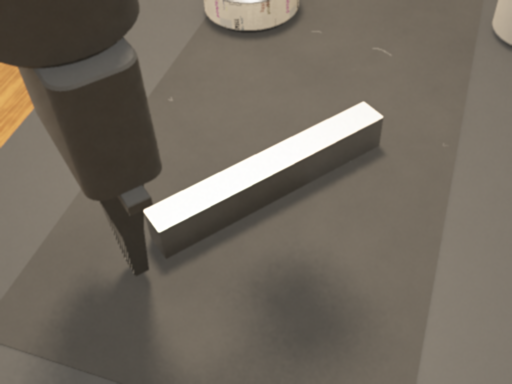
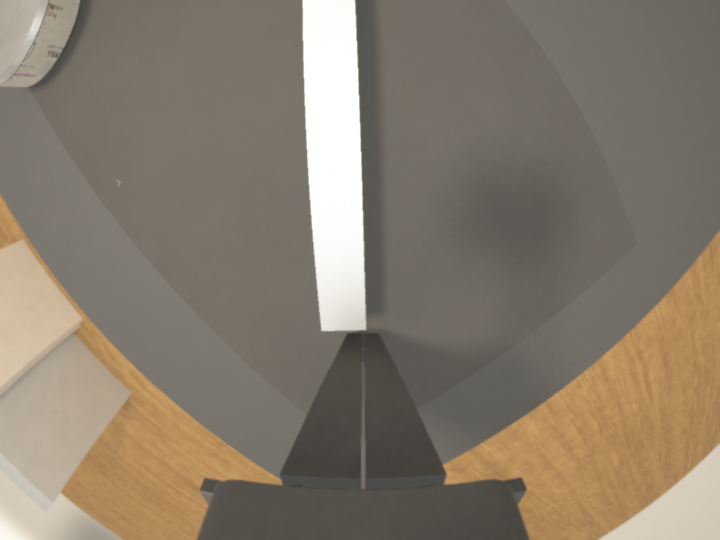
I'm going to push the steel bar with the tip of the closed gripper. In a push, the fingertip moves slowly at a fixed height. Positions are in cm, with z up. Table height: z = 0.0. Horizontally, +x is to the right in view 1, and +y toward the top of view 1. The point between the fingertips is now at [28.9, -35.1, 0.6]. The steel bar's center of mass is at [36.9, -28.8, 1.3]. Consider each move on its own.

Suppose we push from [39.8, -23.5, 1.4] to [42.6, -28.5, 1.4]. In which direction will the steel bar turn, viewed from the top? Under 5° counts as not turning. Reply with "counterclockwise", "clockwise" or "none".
clockwise

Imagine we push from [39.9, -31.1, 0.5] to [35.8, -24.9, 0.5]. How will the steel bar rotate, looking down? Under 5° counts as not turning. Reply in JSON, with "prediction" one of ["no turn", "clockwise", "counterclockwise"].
{"prediction": "counterclockwise"}

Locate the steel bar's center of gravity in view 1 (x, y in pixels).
[271, 175]

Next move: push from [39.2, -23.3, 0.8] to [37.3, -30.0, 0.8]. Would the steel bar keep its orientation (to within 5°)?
No.

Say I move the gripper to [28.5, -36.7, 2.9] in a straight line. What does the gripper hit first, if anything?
Nothing

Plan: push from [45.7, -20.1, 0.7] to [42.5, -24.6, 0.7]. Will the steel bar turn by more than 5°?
No.
